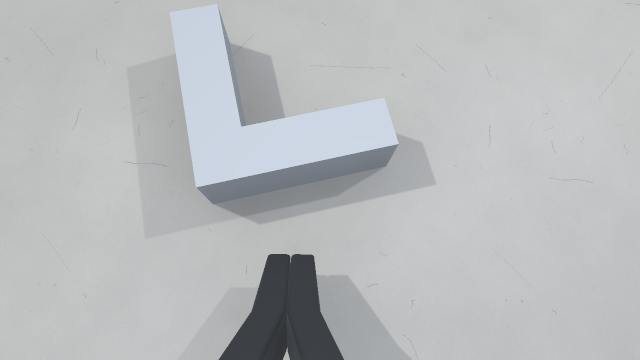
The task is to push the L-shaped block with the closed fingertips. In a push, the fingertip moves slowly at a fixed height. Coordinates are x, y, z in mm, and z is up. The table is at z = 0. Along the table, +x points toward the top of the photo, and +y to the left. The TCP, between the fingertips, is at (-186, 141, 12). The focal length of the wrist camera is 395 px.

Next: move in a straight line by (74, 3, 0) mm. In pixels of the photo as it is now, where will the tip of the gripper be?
(288, 101)

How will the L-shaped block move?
It slides, and turns counterclockwise by about 15° (seen from above).
